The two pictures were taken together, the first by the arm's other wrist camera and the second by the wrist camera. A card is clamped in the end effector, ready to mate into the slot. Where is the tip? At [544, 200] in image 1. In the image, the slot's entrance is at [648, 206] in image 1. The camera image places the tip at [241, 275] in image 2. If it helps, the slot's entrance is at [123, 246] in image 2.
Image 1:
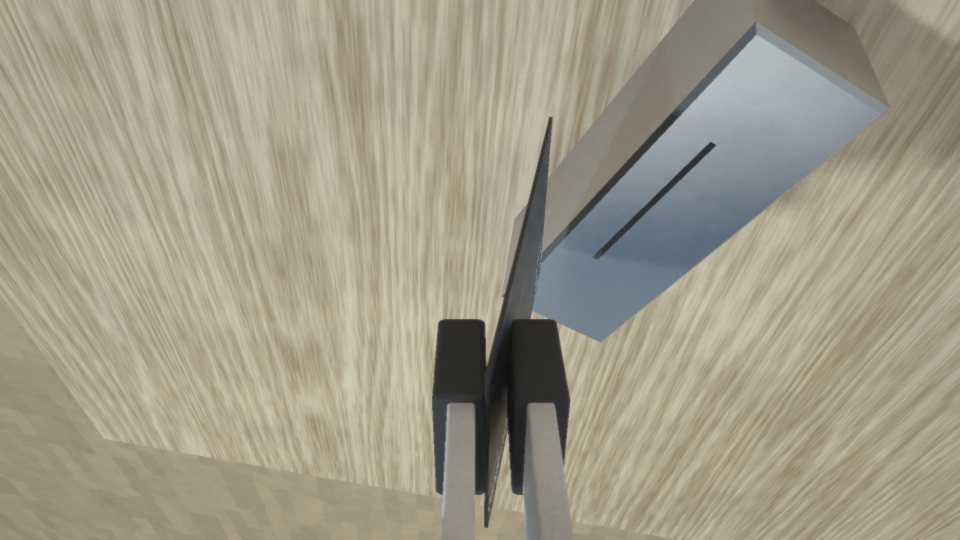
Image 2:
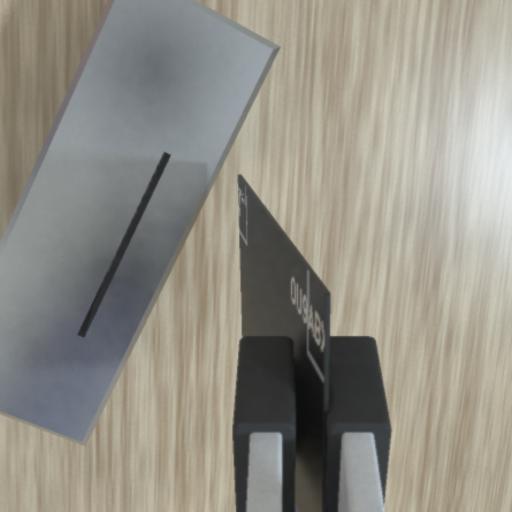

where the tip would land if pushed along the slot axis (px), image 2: [238, 266]
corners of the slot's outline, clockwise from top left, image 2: [163, 152], [170, 155], [84, 337], [77, 334]
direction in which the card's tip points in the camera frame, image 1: [0.20, -0.67, 0.71]
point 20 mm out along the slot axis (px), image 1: [649, 254]

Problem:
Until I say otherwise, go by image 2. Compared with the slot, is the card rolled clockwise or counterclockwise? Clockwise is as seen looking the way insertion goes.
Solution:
counterclockwise

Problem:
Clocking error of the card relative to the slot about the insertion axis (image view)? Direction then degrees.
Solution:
CCW 28.5 deg
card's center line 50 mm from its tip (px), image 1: [516, 328]
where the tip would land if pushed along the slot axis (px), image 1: [547, 179]
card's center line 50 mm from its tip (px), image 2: [280, 355]
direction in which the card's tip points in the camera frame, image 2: [-0.20, -0.34, 0.92]

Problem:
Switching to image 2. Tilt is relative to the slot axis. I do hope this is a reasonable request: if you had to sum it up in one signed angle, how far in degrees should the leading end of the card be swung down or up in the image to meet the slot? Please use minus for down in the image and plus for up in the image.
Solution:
-4.7°
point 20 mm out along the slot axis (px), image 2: [119, 264]

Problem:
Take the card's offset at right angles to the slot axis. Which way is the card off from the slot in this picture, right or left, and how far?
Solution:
Right, 31 mm

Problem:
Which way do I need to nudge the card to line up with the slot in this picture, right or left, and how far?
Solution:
Left, 31 mm

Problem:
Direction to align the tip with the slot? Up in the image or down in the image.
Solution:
up

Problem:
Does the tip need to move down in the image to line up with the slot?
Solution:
no

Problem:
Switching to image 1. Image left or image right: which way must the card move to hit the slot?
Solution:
Image right

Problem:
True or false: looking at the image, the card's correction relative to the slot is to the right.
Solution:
True
